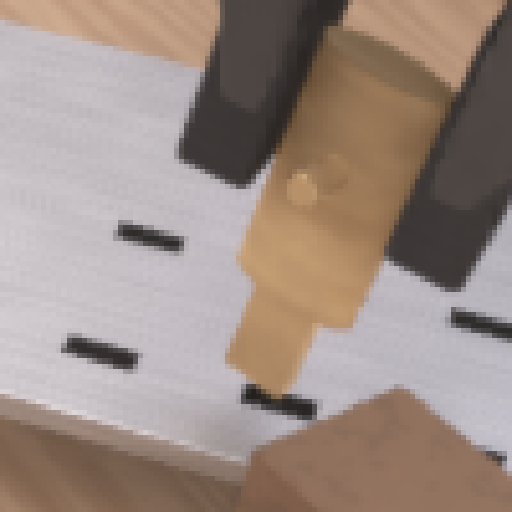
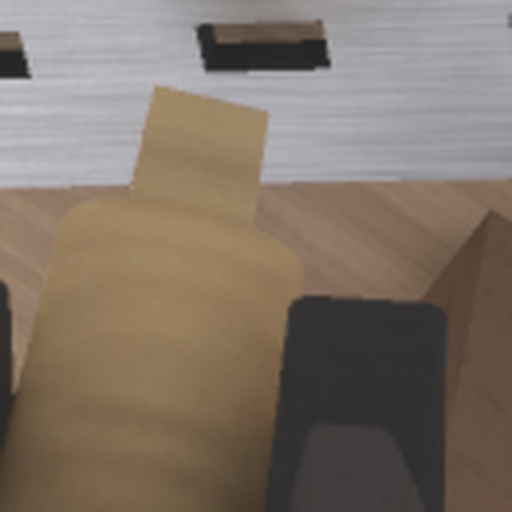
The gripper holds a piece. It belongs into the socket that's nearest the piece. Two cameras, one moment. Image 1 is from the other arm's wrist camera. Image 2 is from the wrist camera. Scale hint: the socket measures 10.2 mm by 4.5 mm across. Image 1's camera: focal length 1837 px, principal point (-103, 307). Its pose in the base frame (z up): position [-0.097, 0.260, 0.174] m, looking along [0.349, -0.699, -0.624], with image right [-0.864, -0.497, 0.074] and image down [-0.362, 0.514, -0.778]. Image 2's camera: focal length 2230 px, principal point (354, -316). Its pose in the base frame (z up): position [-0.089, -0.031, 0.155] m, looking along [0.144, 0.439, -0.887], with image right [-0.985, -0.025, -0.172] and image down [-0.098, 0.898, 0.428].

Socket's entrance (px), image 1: (279, 402)
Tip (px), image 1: (257, 375)
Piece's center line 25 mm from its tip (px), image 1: (319, 231)
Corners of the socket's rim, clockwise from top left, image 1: (244, 381), (319, 402), (314, 423), (238, 402)
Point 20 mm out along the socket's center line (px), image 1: (311, 284)
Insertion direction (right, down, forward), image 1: [-0.07, 0.78, 0.62]
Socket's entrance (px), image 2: (262, 47)
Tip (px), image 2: (207, 113)
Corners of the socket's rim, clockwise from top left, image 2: (194, 24), (322, 20), (331, 69), (204, 73)
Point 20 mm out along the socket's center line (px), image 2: (202, 212)
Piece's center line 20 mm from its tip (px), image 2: (174, 295)
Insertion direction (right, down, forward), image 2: [0.17, -0.43, 0.89]
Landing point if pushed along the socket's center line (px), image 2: (223, 73)
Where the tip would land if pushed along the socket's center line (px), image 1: (249, 405)
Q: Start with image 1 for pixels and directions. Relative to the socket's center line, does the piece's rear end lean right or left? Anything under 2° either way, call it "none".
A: Right
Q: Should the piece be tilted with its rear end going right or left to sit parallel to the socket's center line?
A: Left
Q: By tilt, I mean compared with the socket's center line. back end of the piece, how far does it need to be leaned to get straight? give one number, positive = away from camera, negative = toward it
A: +2°
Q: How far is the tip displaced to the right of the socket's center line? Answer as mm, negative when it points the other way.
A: -3.6
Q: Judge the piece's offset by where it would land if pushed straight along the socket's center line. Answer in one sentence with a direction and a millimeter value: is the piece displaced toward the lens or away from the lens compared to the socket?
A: It is displaced 2.2 mm toward the lens.
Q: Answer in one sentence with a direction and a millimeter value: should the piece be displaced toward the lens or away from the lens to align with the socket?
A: It should be displaced 2.2 mm away from the lens.
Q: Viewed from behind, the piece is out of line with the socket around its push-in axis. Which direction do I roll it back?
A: Counterclockwise
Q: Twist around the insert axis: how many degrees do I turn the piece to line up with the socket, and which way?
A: 23°, counterclockwise
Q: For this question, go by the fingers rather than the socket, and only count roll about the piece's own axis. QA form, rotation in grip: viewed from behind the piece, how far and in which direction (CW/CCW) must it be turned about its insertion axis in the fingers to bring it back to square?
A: 12° CCW
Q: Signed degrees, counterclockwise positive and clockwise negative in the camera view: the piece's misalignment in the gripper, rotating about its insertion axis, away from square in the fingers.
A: -12°
